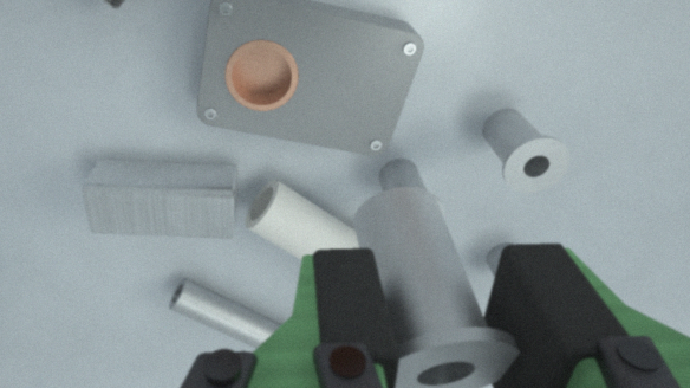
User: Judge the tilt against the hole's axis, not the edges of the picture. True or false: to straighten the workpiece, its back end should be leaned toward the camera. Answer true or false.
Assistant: true
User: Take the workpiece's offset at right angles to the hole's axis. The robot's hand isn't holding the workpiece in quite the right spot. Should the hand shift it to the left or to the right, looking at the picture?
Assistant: It should shift it to the left.
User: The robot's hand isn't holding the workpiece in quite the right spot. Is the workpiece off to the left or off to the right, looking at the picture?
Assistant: It's off to the right.
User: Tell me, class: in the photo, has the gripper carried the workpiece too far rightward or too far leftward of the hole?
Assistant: It has carried it too far rightward.
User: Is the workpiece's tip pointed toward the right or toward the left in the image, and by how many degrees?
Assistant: Toward the left, 3°
